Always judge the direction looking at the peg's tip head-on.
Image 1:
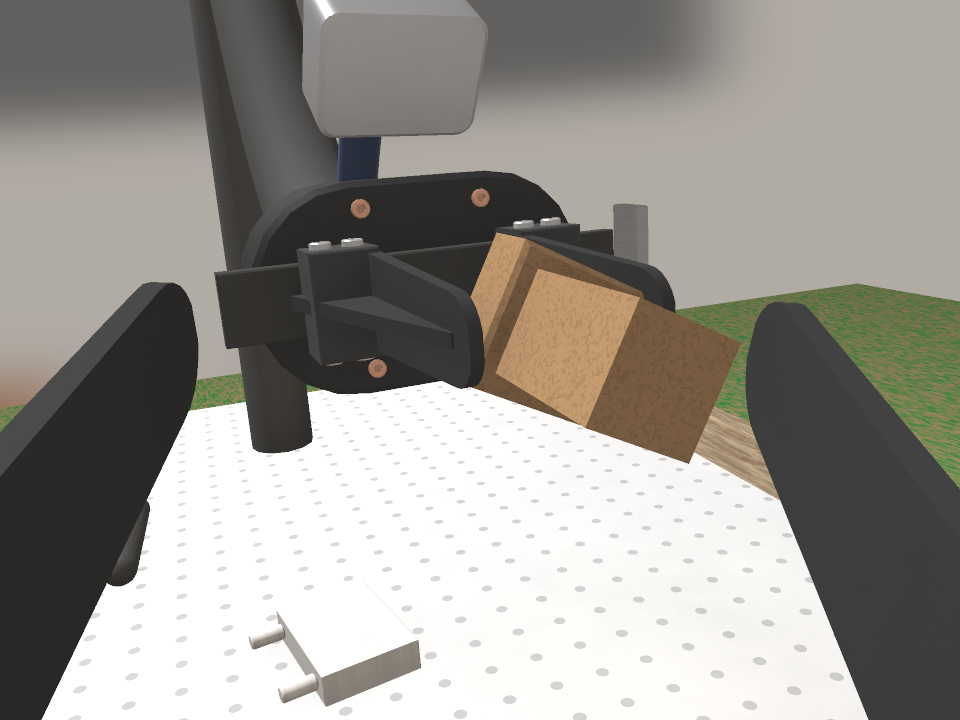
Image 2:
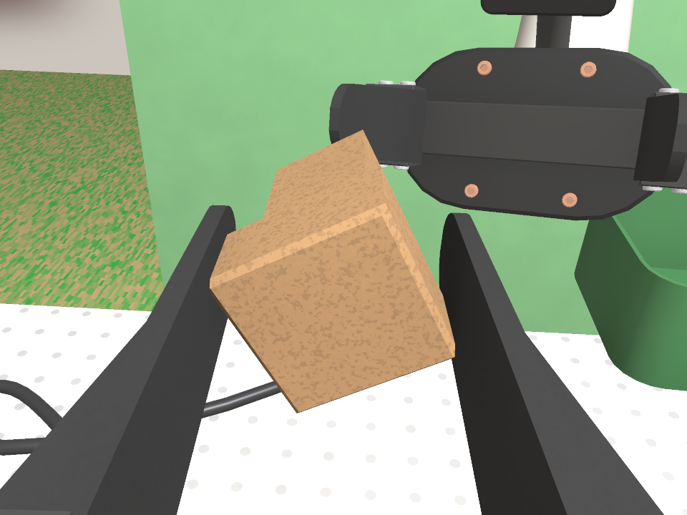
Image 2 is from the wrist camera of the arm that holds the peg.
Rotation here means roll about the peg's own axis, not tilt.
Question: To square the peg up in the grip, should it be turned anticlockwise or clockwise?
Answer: anticlockwise
